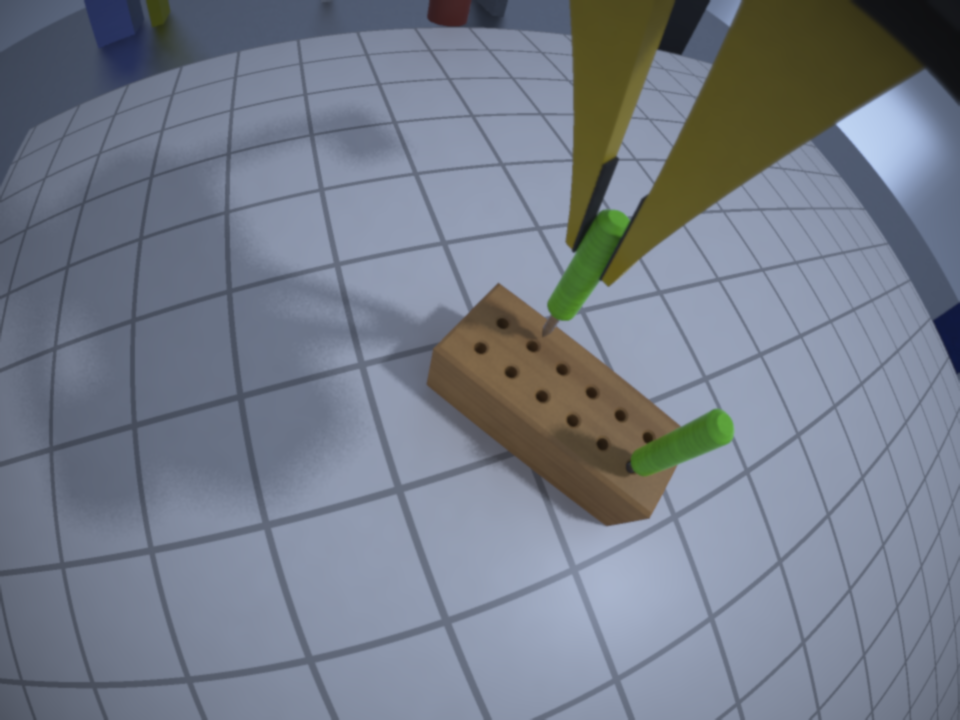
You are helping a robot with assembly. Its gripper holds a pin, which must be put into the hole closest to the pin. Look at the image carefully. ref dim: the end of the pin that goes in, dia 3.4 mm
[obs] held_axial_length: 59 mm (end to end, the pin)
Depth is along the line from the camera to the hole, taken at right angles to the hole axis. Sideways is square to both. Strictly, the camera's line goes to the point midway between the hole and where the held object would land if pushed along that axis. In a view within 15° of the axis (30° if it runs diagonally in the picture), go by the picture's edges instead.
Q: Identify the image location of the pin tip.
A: (542, 337)
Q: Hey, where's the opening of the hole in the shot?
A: (532, 345)
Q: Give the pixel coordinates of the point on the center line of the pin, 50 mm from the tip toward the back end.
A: (603, 243)
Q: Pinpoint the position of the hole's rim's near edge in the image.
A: (529, 349)
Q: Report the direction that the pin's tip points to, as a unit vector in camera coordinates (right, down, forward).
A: [-0.18, 0.42, 0.89]
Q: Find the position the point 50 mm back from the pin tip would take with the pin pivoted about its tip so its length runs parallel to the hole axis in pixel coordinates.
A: (603, 243)
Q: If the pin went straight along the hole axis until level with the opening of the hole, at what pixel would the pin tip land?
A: (540, 340)
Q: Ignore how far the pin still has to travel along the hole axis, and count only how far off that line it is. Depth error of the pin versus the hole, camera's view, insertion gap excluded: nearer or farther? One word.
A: farther
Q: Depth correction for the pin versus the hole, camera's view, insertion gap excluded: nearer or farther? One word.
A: nearer
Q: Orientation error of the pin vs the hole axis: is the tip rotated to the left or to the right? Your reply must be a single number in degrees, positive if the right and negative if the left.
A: 0
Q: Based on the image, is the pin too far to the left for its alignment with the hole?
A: No
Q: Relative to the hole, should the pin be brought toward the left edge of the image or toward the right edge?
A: It should be brought toward the left edge.
